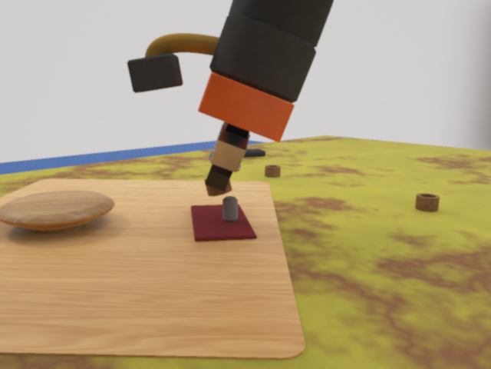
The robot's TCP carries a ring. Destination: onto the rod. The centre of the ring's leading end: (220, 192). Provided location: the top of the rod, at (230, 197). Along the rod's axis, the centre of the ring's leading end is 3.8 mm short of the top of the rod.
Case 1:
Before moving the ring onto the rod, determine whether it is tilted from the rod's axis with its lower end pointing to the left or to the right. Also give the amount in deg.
Right, 14 degrees
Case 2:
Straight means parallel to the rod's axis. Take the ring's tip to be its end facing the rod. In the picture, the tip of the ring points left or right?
right
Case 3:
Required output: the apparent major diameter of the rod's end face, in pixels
10 px
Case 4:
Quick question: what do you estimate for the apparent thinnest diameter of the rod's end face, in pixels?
3 px
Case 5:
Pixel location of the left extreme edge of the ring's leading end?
(208, 195)
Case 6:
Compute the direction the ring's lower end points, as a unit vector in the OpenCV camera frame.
[0.23, 0.95, 0.19]
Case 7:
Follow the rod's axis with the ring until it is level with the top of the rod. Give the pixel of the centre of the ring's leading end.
(220, 197)
